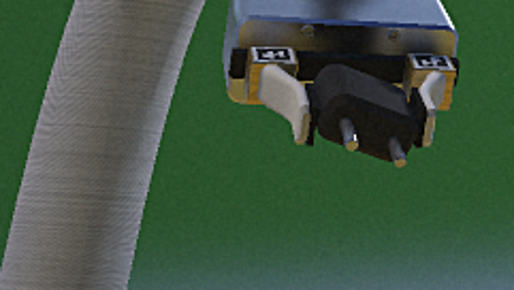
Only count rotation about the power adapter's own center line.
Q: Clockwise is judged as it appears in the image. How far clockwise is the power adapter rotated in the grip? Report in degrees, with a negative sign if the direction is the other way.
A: 20
